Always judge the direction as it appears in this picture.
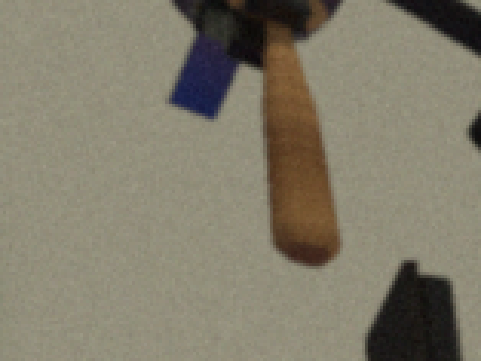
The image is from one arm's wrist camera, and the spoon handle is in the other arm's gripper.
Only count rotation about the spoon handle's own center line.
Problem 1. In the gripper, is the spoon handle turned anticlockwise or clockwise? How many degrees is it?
8° anticlockwise
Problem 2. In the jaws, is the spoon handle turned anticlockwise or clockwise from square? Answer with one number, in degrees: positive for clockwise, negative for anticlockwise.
-8
